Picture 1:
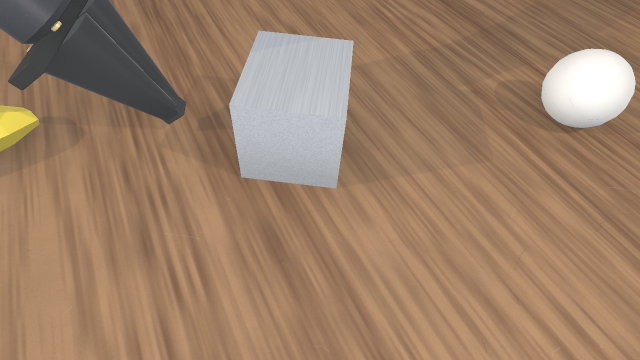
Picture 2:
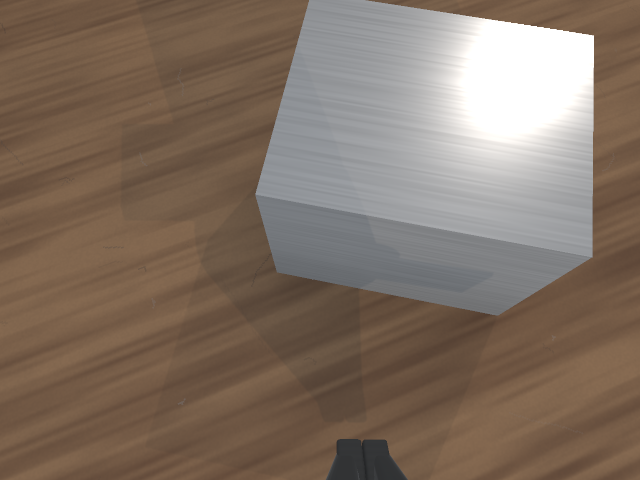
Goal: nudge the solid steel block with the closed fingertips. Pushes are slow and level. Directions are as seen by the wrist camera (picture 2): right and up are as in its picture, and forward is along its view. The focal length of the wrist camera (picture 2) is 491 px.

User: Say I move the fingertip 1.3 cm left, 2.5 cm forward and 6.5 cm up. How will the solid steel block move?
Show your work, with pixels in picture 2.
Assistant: The push goes from (361, 462) to (308, 201).
In picture 2, it goes mostly up.
The center of mass is at (413, 170). Projected to the push's height, it's at (405, 194).
The push's line passes left of the center of mass.
Pushing up, left of the center of mass, turns it clockwise.
Answer: It slides, and turns clockwise by about 30° (seen from above).
